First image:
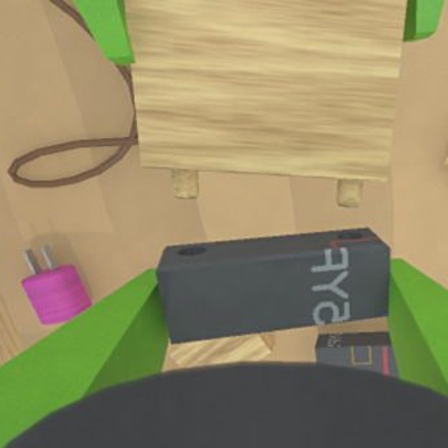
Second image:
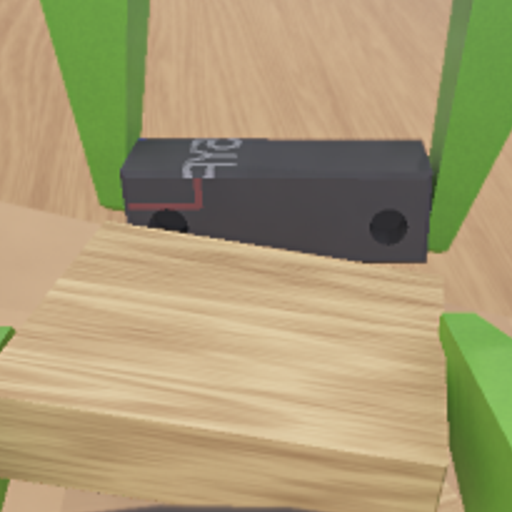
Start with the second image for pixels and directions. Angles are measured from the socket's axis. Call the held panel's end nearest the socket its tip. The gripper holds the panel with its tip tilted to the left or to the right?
The tip is tilted to the right.
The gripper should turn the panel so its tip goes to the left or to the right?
So the tip goes to the left.
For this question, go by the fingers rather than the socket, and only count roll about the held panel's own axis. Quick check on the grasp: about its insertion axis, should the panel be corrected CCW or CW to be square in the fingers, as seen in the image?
CCW
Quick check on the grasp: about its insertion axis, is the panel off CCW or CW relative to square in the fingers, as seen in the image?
CW
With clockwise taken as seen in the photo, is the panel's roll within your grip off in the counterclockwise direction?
No
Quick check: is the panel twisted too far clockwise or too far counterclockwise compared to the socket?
clockwise
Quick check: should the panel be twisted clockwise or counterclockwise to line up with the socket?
counterclockwise
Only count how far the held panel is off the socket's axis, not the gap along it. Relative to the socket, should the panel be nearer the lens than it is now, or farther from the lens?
Nearer
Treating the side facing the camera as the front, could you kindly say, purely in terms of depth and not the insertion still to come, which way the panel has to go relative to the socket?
Toward the front
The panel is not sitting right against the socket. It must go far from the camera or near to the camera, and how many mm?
Near to the camera, by 3.0 mm.
